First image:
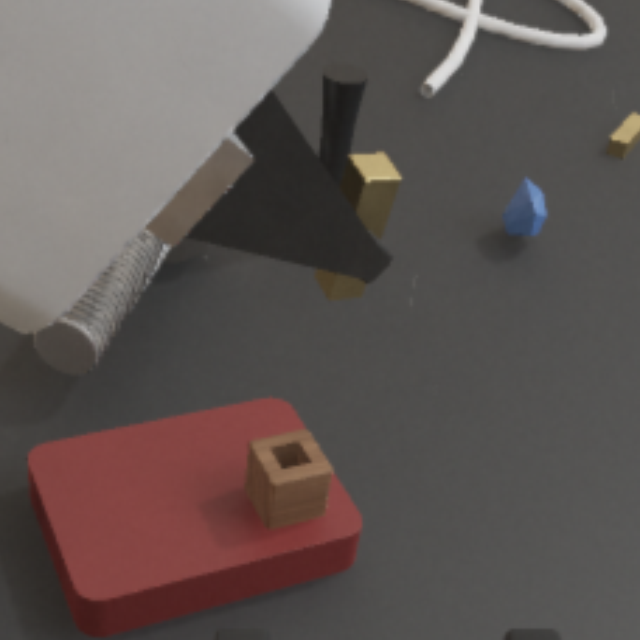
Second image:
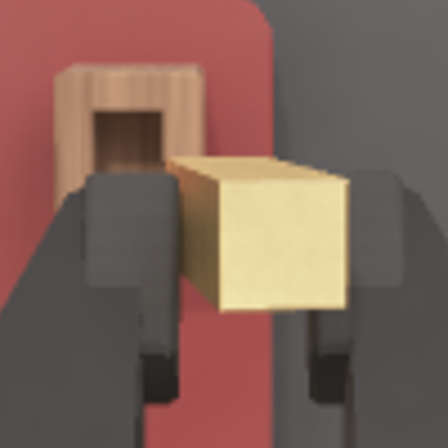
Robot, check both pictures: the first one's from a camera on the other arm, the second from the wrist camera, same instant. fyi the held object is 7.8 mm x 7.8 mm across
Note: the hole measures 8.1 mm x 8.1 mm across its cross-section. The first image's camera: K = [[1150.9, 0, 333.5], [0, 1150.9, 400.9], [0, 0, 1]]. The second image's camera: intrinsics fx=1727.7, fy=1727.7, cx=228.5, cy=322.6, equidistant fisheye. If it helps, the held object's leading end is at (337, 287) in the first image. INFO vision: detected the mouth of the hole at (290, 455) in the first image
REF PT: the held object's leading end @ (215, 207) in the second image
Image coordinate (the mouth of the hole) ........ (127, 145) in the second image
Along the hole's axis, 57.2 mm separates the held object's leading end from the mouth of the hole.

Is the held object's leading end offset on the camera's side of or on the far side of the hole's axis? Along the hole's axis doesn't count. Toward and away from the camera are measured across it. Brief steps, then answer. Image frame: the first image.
Tip at (337, 287), hole at (290, 455)
Gap along the axis ≈ 57.2 mm
Pushed straight in, it lands at (308, 481)
Its miss has a component of 24.0 px towards the camera
Scale that way ≈ 2.81 px/mm
Offset = 24.0 / 2.81 = 8.5 mm
So: camera's side

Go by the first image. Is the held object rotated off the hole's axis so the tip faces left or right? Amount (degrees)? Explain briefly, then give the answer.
Tip at (337, 287)
30 mm back along its center line: (373, 170)
If it were straight, that would be at (356, 159)
The difference has a component of 18.1 px right
At about 5.19 px/mm, that's 18.1 / 5.19 = 3.5 mm
Its rear end leans asin(3.5 / 30) = 7° that way, so its tip points left
So: 7° left

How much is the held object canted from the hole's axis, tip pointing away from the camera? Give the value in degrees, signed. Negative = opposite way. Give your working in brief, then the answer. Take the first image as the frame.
Tip at (337, 287)
30 mm back along its center line: (373, 170)
If it were straight, that would be at (356, 159)
The difference has a component of 7.2 px towards the camera
At about 2.49 px/mm, that's 7.2 / 2.49 = 2.9 mm
Its rear end leans asin(2.9 / 30) = 6° that way, so its tip points away from the camera
So: +6
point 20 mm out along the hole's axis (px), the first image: (298, 393)
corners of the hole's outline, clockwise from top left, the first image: (269, 447), (298, 441), (312, 462), (281, 469)
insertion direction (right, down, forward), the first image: [-0.12, 0.76, 0.64]
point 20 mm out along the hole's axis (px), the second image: (116, 164)
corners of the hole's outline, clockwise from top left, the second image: (90, 109), (164, 109), (164, 182), (91, 182)
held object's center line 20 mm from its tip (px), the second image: (255, 229)
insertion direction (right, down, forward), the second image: [0.00, -0.19, 0.98]
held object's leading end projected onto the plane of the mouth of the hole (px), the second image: (219, 141)

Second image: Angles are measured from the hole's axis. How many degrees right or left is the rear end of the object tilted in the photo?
8° right.
